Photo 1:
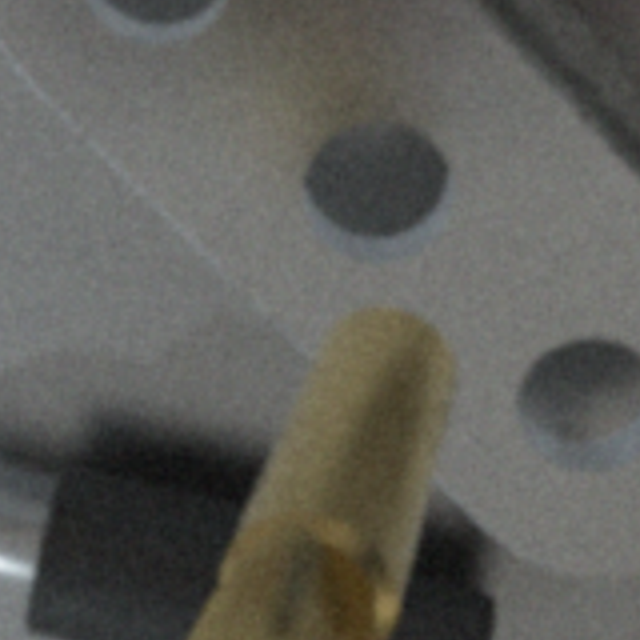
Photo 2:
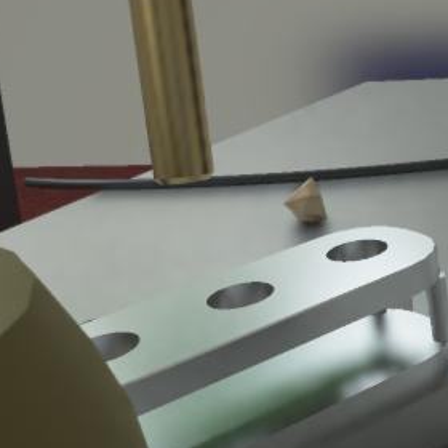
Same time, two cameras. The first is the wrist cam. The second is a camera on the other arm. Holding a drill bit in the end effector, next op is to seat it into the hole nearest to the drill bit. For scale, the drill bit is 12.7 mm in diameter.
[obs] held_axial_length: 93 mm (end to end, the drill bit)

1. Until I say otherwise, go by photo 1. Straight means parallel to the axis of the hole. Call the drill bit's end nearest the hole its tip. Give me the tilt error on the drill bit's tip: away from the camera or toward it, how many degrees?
Away from the camera, 1.9°

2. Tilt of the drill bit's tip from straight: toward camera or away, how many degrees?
Away, 1.9°

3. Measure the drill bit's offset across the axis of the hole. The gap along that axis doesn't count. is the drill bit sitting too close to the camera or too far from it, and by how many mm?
too far from the camera, 6.8 mm

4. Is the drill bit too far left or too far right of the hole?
left

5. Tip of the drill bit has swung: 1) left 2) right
2

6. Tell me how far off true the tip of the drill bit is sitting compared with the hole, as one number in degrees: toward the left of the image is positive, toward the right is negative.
-10.0°
